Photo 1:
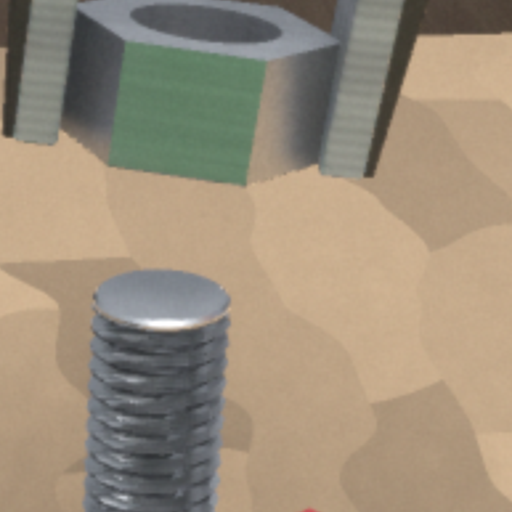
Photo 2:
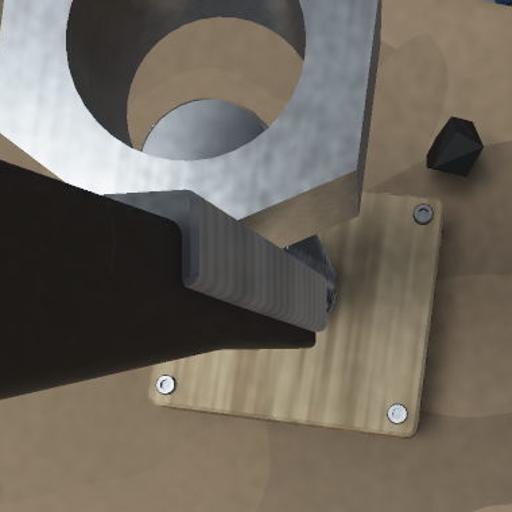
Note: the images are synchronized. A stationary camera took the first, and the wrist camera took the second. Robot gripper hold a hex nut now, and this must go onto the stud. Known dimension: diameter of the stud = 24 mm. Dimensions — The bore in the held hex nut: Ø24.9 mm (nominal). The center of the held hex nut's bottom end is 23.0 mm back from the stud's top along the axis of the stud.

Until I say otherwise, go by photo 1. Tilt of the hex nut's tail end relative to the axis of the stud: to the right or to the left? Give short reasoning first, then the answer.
Bottom at [186, 145]
20 mm back along its center line: [205, 25]
If it were straight, that would be at [193, 27]
The difference has a component of 12.1 px to the right
At about 6.21 px/mm, that's 12.1 / 6.21 = 1.9 mm
Its tail end leans asin(1.9 / 20) = 5° that way, so its bottom points to the left
=> right
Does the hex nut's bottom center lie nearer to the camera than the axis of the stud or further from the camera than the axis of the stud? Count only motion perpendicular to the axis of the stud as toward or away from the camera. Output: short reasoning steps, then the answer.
Photo 1: bottom at [186, 145], stud at [161, 294]
Photo 2: bottom at [222, 113], stud at [205, 164]
Let g be the gap along the axis, d the offset away from photo 1's camera, and s the offset to the right in photo 1
s ≈ 2.6 mm
In photo 1 it looks 24.7 mm out along the axis: 0.92 g + 0.4 d = 24.7
In photo 2 it looks 5.6 mm across the axis (right is positive): 0.79 d - 0.61 s = 5.6
Solving: g = 22.9 mm, d = 9.1 mm
=> further
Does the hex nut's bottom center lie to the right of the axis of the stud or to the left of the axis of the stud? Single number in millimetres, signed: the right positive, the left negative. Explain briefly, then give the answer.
Bottom at [186, 145], stud at [161, 294]
Gap along the axis ≈ 23.0 mm
Pushed straight on, it lands at [178, 274]
Its miss has a component of 15.1 px to the right
Scale that way ≈ 5.93 px/mm
Offset = 15.1 / 5.93 = 2.5 mm
=> 2.5
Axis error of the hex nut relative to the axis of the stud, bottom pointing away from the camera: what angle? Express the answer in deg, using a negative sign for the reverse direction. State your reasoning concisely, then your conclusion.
If it were straight, the hex nut would be seen about 70° from end-on
It's seen about 75° from end-on
Its tail end leans 75 - 70 = 5° further from the camera, so its bottom points nearer to the camera
=> -5
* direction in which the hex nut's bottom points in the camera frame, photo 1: [-0.09, 0.88, 0.46]
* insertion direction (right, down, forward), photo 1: [0.02, 0.85, 0.52]
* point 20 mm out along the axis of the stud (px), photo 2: [164, 104]
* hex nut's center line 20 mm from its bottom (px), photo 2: [186, 42]
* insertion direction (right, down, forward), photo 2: [0.08, 0.10, 0.99]
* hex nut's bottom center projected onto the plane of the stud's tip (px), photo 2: [260, 180]
